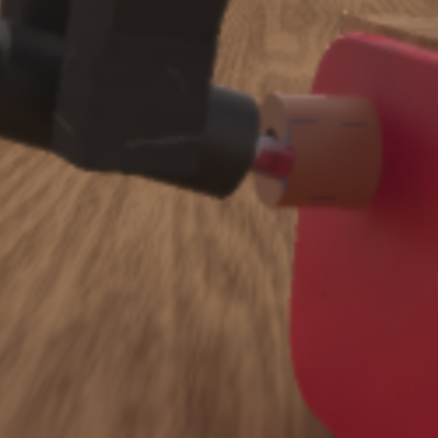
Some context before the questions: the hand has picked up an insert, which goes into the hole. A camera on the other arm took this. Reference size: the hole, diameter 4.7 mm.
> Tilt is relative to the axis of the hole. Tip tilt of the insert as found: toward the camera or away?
As found, the tip is tilted 8° away from the camera.
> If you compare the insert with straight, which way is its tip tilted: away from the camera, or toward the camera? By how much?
Away from the camera, 8 degrees
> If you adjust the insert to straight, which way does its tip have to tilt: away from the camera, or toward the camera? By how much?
Toward the camera, 8 degrees
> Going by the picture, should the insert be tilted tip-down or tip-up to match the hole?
tip-up
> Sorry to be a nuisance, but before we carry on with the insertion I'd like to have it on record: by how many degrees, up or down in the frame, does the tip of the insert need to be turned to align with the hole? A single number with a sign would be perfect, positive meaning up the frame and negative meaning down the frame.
+13°
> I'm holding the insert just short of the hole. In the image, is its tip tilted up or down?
Down
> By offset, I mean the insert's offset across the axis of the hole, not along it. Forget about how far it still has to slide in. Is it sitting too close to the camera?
Yes
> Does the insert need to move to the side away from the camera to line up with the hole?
Yes
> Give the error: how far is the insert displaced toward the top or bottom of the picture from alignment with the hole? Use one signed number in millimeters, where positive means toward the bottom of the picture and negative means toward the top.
+1.1 mm
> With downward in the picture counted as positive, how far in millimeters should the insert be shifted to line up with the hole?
-1.1 mm
